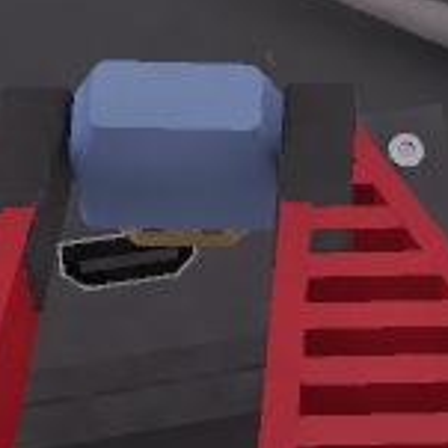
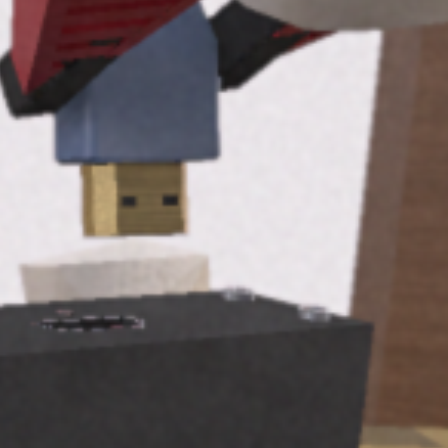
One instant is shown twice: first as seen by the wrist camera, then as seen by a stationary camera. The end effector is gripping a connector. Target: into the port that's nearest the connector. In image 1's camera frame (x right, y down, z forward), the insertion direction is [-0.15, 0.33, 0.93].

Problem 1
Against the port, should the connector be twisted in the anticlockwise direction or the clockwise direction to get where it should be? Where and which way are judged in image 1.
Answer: anticlockwise
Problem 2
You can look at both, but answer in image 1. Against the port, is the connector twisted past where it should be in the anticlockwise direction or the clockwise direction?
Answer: clockwise
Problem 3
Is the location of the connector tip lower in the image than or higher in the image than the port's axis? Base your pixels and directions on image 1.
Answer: Higher
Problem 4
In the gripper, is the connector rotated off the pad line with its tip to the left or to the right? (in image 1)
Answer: Left
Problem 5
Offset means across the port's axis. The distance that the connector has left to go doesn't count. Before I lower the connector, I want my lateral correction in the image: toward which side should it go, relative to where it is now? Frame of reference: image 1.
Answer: The left.
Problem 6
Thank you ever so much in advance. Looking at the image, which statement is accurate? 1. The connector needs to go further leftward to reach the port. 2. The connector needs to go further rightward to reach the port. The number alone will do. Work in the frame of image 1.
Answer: 1
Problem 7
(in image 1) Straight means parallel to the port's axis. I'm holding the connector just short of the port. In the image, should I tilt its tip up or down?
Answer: Up
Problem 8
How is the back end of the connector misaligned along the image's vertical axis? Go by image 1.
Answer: Tilted up
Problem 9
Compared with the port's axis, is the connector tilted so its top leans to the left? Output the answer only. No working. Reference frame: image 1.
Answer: Yes
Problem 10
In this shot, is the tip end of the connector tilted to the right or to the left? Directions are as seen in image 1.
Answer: It's tilted to the right.
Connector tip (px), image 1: [184, 228]
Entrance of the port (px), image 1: [128, 258]
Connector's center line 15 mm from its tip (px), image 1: [181, 166]
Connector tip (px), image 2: [140, 236]
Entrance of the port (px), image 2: [94, 323]
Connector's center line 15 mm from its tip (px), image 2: [136, 113]
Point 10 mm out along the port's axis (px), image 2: [102, 242]
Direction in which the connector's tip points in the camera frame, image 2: [0.03, 1.00, 0.03]
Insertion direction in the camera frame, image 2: [-0.08, 0.98, 0.18]
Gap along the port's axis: 11 mm
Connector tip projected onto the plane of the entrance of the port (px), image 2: [131, 321]
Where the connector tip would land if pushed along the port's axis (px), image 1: [185, 249]
